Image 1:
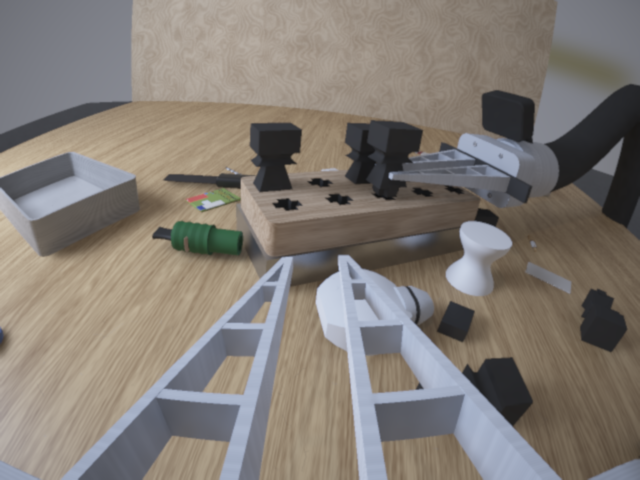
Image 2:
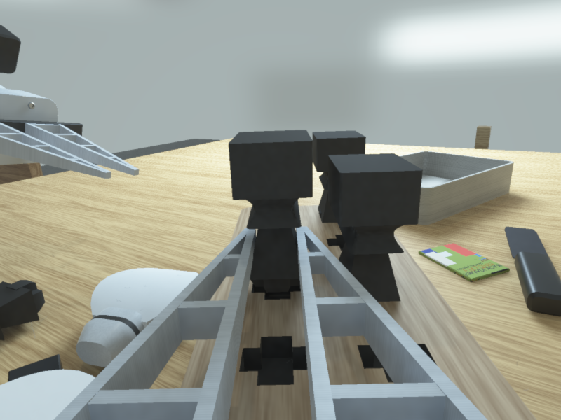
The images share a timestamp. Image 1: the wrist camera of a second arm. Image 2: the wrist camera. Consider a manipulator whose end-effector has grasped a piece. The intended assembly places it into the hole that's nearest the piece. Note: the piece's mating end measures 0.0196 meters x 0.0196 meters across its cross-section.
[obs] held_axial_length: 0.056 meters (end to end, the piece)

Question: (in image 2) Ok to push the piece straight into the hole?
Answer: Yes. It's lined up and straight, so guide it straight in.
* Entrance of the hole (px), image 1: (384, 195)
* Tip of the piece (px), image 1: (384, 192)
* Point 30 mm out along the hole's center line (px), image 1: (390, 159)
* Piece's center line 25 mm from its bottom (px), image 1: (390, 163)
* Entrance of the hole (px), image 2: (277, 285)
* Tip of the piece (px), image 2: (277, 280)
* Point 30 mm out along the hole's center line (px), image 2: (274, 212)
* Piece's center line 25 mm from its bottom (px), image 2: (275, 220)
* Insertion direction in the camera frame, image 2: [0.03, 0.95, 0.31]
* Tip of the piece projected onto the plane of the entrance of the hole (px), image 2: (277, 285)
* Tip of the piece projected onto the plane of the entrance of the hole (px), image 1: (384, 195)
